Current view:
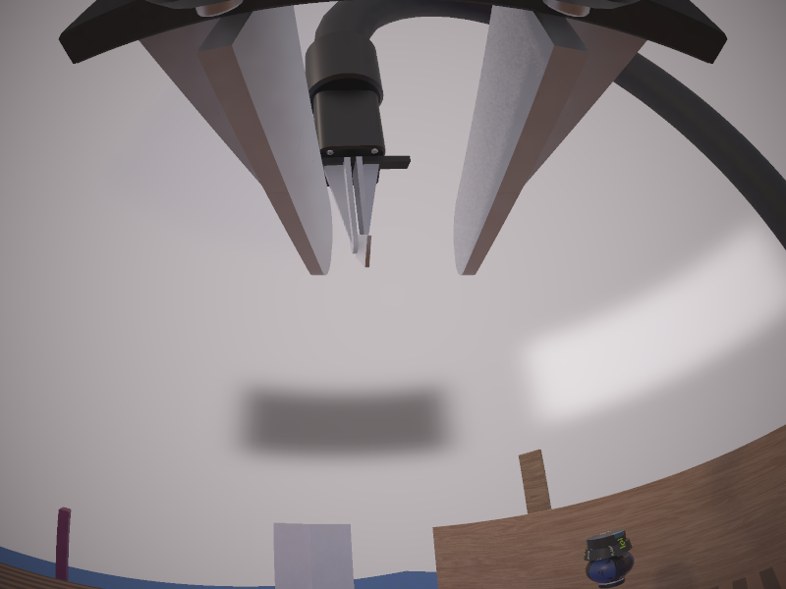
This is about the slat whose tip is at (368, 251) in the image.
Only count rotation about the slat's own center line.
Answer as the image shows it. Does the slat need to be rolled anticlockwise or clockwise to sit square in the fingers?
anticlockwise
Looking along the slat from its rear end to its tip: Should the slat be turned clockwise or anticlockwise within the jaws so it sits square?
clockwise
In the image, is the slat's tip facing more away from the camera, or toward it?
toward
